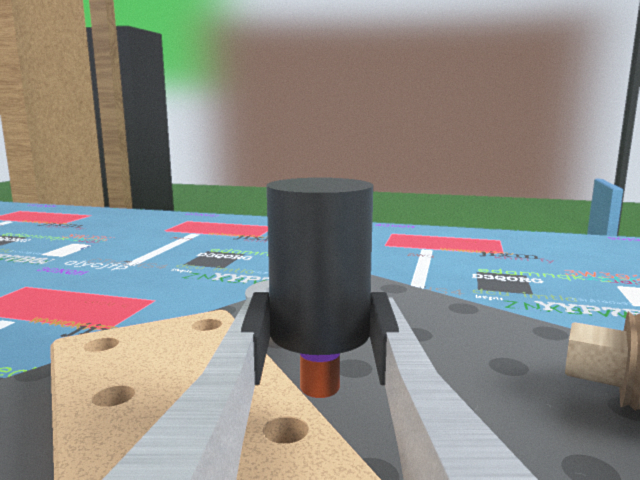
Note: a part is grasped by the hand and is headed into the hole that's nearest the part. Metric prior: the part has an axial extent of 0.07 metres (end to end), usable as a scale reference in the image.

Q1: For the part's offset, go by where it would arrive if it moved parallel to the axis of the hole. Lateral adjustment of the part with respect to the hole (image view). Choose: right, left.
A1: Left
